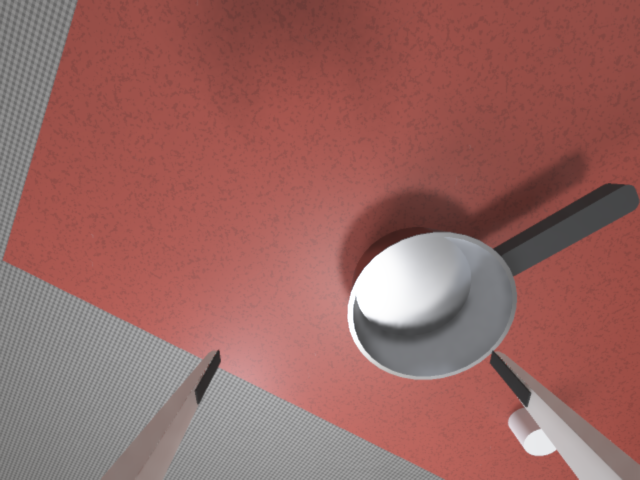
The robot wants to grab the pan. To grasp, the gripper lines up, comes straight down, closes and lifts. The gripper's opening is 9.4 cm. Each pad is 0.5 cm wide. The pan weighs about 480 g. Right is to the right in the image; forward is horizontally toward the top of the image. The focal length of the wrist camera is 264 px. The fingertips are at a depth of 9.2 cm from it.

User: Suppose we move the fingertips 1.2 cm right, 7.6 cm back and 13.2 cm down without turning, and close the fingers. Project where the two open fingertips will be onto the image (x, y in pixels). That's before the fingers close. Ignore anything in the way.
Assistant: (297, 323) and (400, 323)

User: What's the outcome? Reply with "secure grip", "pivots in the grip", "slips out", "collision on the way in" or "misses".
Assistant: pivots in the grip

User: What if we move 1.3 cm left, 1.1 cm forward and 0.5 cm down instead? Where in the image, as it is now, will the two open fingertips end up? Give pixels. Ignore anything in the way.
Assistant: (186, 319) and (449, 320)

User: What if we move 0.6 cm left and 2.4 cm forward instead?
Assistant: (193, 293) and (484, 293)

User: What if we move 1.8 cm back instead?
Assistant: (225, 396) and (481, 398)

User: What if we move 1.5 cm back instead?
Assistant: (224, 389) and (483, 391)
